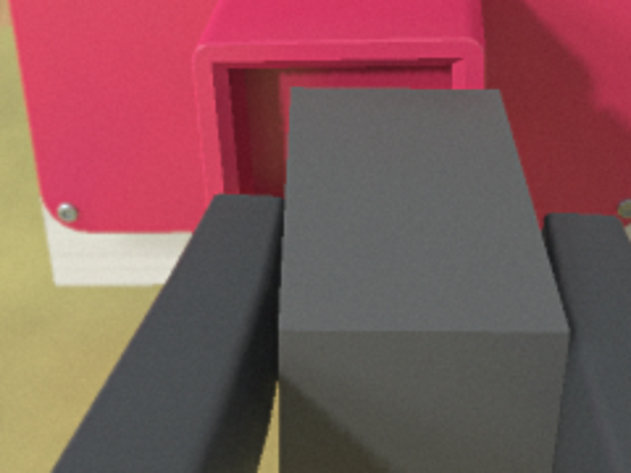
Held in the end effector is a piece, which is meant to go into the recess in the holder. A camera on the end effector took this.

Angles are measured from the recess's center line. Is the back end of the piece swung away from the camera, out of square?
Yes
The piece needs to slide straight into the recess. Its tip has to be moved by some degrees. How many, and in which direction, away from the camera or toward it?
2 degrees, away from the camera.
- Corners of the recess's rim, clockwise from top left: [225, 74], [452, 70], [455, 265], [243, 266]
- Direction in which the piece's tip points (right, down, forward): [-0.02, -0.42, 0.91]
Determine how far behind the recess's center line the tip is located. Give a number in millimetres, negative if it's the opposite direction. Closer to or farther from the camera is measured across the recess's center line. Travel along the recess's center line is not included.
-2.0
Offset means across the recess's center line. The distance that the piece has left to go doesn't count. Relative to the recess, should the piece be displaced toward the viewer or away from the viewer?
Away from the viewer
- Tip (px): [391, 177]
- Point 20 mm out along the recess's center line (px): [333, 242]
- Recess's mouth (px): [343, 172]
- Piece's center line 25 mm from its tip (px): [401, 279]
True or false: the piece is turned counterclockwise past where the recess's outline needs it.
False
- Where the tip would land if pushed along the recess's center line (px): [391, 165]
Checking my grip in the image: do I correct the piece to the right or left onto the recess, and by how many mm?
Left, 7.2 mm
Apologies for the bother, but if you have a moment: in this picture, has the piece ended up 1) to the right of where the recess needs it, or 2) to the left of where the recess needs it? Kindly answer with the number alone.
1
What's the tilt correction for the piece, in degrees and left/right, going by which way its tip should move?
5° right
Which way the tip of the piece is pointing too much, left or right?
It points too much to the left.
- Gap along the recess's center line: 3.7 mm
